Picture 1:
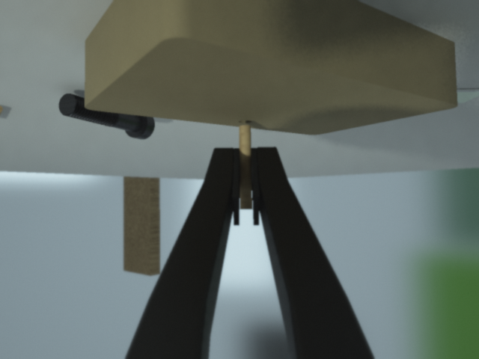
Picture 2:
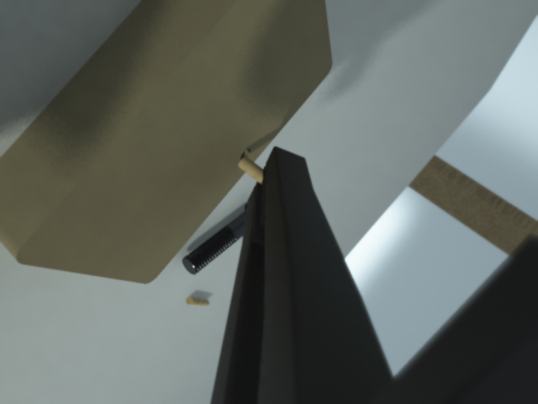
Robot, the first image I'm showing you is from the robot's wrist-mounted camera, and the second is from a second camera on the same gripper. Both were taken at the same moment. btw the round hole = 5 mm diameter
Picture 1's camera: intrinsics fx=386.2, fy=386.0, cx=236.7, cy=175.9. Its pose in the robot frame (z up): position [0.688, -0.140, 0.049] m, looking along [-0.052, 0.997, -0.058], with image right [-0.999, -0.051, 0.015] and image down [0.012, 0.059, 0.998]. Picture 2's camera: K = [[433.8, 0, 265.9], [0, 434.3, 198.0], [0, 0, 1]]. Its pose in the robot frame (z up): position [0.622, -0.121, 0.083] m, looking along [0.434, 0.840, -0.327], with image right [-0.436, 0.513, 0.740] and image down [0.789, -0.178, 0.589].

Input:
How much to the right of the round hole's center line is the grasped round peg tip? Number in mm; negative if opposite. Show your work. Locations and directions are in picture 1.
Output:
Tip at [244, 126], round hole at [245, 121]
Gap along the axis ≈ 2.6 mm
Pushed straight in, it lands at [244, 119]
Its miss has a component of 0.4 px to the left
Scale that way ≈ 2.73 px/mm
Offset = 0.4 / 2.73 = 0.1 mm
Answer: -0.1
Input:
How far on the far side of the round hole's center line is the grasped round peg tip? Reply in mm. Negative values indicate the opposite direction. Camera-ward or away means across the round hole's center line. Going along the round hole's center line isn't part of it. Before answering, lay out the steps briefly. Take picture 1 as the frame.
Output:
Picture 1: tip at [244, 126], round hole at [245, 121]
Picture 2: tip at [242, 161], round hole at [245, 154]
Let g be the gap along the axis, d the offset away from picture 1's camera, and s the offset to the right in picture 1
s ≈ -0.2 mm
In picture 1 it looks 1.7 mm out along the axis: 0.98 g + 0.2 d = 1.7
In picture 2 it looks 2.3 mm across the axis (down is positive): -0.48 d - 0.88 s = 2.3
Solving: g = 2.6 mm, d = -4.4 mm
Answer: -4.4
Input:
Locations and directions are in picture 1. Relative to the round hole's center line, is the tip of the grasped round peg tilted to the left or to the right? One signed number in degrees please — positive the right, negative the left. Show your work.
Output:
Tip at [244, 126]
20 mm back along its center line: [245, 181]
If it were straight, that would be at [245, 181]
The difference has a component of 0.0 px to the right
At about 2.81 px/mm, that's 0.0 / 2.81 = 0.0 mm
Its rear end leans asin(0.0 / 20) = 0° that way
Answer: 0
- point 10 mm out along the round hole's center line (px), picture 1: [245, 148]
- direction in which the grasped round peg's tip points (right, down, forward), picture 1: [-0.01, -1.00, 0.06]
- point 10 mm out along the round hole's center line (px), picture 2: [267, 171]
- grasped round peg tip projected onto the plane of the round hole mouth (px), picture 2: [237, 157]
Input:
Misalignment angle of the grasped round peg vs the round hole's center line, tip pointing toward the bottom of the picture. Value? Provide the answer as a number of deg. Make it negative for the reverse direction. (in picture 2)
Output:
0
